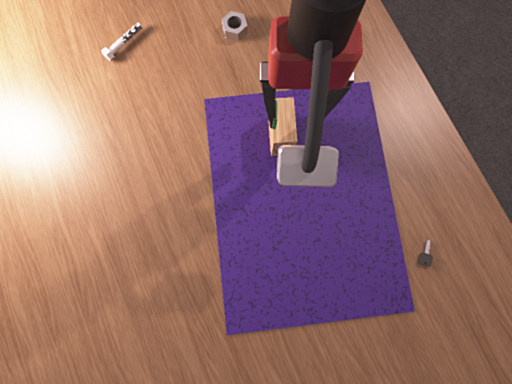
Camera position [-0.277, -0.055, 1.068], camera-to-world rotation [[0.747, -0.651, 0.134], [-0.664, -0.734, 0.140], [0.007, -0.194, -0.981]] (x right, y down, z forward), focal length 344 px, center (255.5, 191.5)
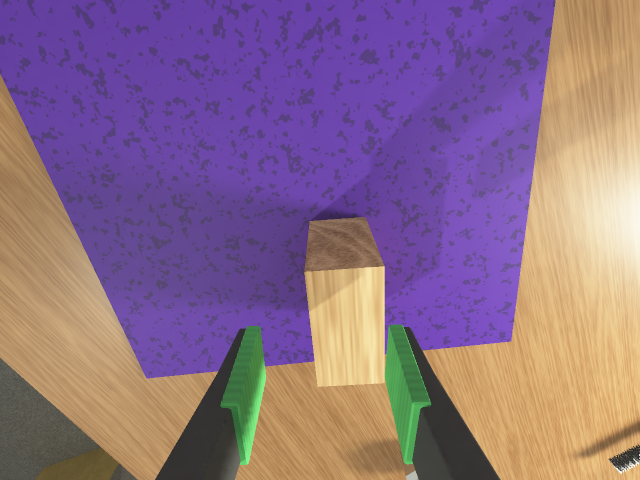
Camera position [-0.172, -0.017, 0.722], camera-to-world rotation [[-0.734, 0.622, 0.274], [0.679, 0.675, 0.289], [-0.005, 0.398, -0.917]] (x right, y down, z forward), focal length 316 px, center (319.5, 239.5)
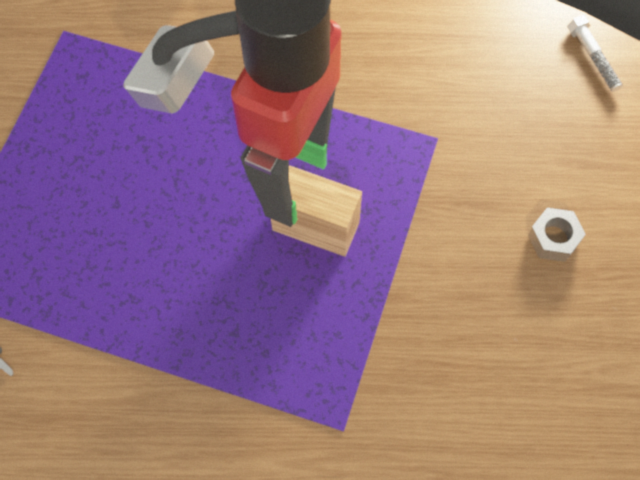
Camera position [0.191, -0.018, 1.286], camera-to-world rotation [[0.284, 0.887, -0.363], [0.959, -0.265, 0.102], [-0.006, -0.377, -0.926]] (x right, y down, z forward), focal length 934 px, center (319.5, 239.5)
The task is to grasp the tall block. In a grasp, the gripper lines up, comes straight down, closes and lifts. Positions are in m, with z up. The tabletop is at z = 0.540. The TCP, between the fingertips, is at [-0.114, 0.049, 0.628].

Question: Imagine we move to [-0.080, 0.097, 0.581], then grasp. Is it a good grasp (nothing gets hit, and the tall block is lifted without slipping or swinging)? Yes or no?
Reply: No
